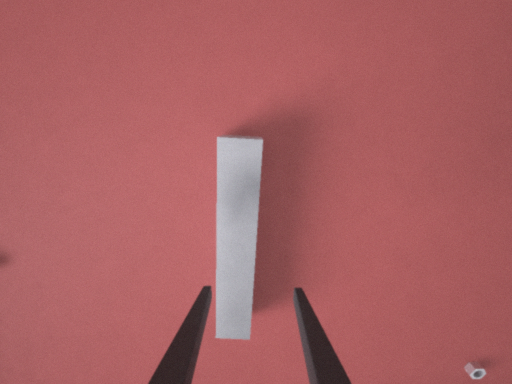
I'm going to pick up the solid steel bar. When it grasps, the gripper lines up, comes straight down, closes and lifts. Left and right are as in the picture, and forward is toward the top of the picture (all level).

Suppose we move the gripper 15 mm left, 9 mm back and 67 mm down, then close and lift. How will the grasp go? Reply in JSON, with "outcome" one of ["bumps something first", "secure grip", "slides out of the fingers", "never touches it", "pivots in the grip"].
{"outcome": "secure grip"}
